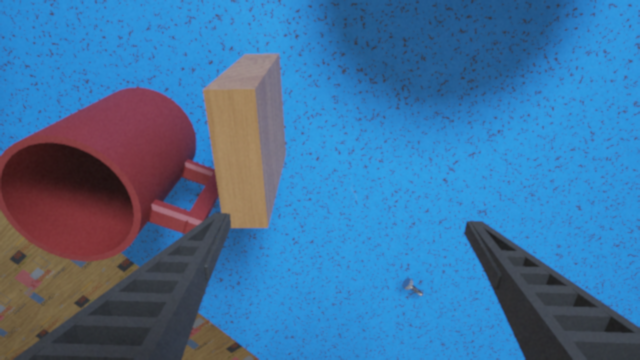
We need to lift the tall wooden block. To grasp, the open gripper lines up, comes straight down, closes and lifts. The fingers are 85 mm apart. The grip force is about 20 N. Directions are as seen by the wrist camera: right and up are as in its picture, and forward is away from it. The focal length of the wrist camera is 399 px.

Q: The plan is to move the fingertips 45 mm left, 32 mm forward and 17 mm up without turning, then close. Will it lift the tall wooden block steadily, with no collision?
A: No.

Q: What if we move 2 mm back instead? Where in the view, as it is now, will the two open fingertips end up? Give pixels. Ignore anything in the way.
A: (229, 220) and (467, 227)

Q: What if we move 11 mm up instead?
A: (230, 189) and (465, 197)
